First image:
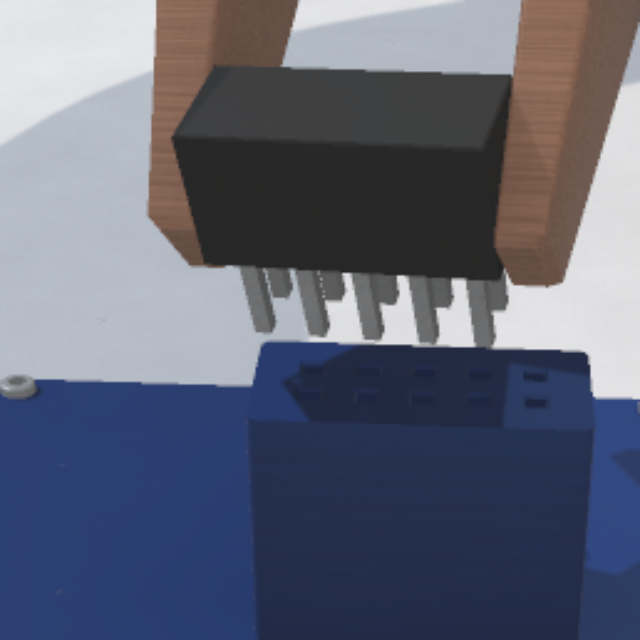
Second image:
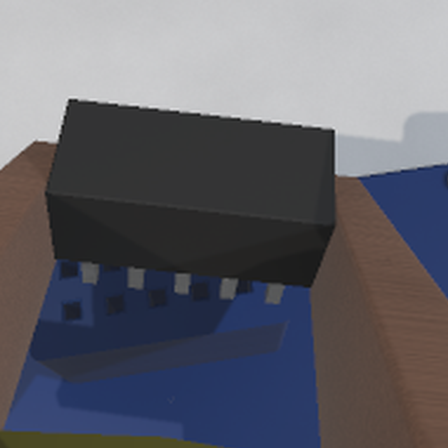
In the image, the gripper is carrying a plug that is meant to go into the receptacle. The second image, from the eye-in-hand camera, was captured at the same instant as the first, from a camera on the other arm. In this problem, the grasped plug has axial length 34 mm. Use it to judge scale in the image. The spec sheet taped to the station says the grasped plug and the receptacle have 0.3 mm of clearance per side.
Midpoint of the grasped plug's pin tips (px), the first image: (381, 316)
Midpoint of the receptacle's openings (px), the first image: (423, 384)
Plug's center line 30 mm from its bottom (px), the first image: (347, 132)
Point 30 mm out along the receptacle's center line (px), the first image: (426, 184)
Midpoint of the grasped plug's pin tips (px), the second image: (184, 266)
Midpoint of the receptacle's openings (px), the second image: (154, 276)
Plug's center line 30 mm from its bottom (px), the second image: (195, 174)
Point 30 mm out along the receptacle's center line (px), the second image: (137, 232)
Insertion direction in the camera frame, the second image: [0.02, 0.43, 0.90]
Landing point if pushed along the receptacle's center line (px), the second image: (187, 278)
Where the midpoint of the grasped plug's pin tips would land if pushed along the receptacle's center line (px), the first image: (381, 378)

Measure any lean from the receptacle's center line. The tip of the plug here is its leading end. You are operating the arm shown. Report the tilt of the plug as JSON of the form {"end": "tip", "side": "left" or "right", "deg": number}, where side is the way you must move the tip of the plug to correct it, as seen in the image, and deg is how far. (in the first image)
{"end": "tip", "side": "left", "deg": 8}

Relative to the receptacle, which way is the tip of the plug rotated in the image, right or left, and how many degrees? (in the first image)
Right, 8 degrees

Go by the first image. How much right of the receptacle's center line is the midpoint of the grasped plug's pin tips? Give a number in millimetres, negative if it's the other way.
-6.0

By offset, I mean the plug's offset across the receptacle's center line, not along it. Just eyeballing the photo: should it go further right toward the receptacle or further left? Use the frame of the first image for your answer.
It should go further right.

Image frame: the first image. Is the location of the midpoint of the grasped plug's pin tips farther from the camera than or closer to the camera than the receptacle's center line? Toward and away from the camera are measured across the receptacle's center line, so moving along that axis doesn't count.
Farther

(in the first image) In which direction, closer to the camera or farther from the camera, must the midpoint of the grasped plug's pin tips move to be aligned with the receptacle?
Closer

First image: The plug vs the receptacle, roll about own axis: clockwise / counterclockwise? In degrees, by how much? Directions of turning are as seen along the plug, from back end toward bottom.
Clockwise, 13°

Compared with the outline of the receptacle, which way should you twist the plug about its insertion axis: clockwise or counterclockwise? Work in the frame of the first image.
Twist it counterclockwise.

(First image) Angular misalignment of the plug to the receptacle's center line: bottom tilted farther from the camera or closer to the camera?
Farther

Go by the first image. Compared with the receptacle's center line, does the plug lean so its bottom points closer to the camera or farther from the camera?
Farther

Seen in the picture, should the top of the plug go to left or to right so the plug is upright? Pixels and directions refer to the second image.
left

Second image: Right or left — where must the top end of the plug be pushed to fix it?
It must be pushed to the left.
